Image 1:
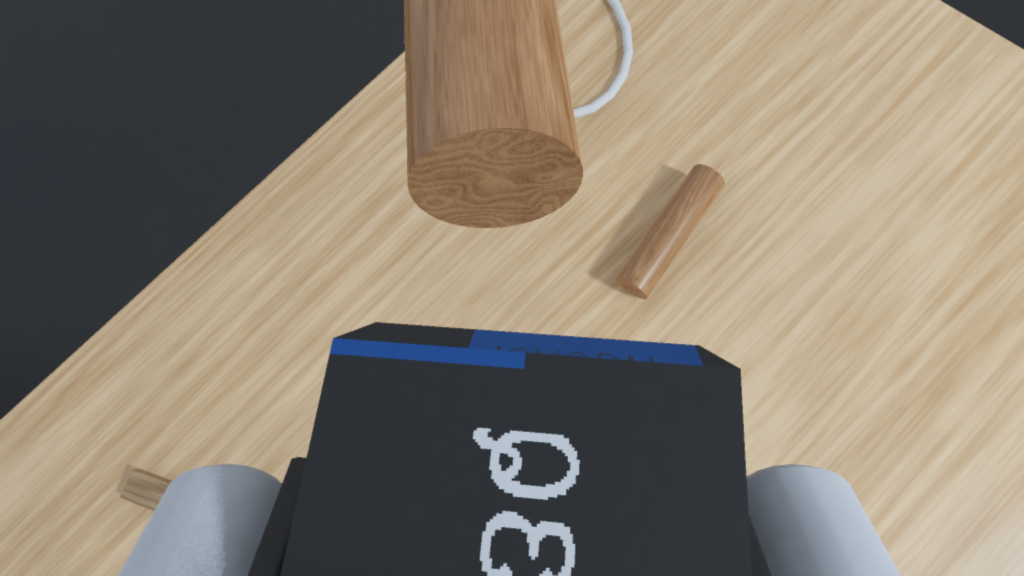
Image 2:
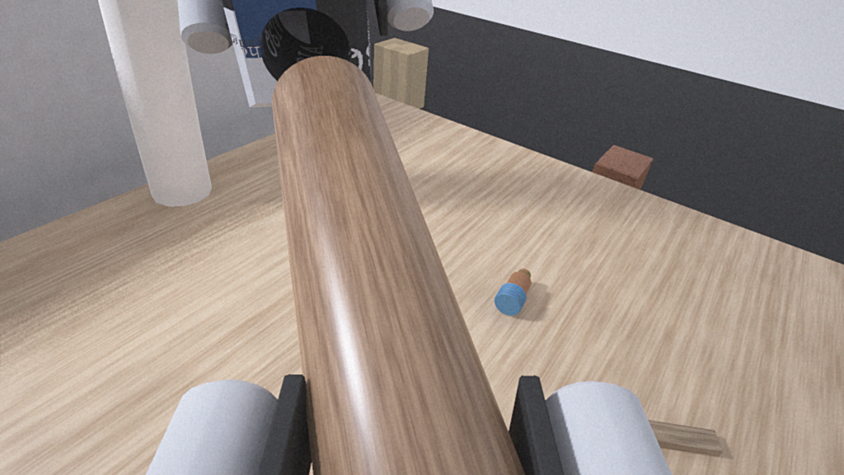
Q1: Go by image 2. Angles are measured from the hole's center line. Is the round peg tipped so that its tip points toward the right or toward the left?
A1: Its tip points toward the left.
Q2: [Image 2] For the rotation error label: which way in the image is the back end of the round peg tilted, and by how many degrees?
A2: Right, 10°
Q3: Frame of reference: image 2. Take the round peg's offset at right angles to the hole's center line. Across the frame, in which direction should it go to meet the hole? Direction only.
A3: left
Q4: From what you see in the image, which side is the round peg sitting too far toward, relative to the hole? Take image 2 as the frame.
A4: The right
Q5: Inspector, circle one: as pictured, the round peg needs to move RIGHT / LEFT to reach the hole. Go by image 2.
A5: Left
